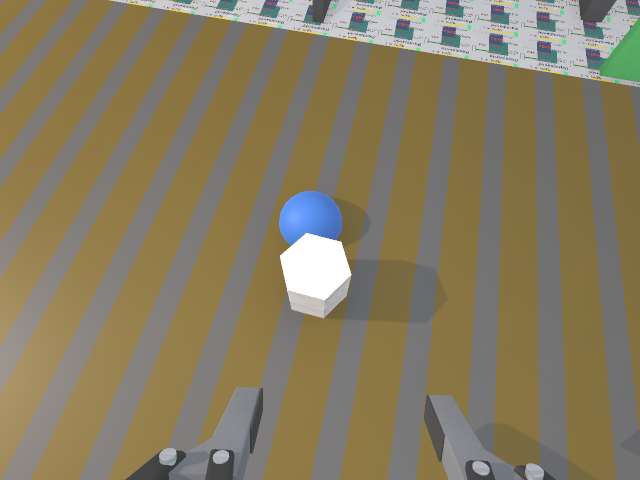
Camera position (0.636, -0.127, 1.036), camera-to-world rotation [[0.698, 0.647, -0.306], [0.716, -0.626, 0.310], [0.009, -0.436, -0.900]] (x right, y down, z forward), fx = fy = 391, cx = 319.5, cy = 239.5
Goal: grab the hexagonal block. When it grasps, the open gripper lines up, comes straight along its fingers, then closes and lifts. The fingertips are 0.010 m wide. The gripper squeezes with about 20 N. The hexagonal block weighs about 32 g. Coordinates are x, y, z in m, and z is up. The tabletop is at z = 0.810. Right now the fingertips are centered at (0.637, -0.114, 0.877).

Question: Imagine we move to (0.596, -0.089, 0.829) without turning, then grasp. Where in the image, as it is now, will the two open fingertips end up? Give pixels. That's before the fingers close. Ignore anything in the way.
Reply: (258, 312) and (371, 316)

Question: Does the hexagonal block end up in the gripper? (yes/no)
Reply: no
